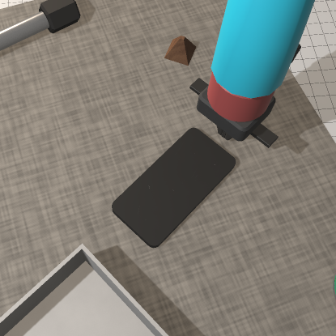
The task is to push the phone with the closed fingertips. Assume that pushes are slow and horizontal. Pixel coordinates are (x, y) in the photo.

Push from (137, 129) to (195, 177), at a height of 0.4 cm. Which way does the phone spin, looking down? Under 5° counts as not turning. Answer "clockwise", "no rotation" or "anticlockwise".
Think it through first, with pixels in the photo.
In the photo, it goes mostly right.
The center of mass is at (174, 184).
The push's line passes above the center of mass.
Pushing right, above the center of mass, turns it clockwise.
Answer: clockwise
